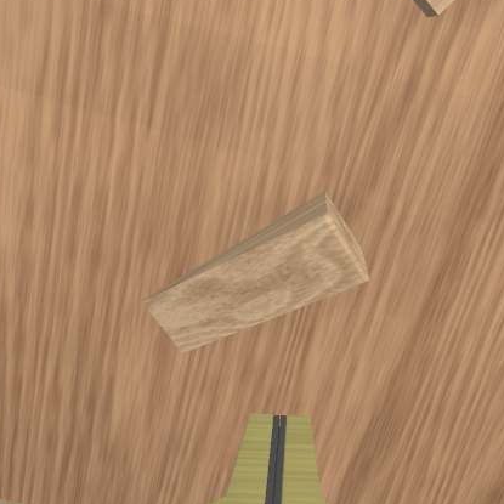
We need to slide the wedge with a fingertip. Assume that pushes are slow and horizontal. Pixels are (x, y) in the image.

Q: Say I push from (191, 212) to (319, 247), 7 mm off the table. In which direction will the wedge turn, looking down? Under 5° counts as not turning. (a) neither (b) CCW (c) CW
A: c
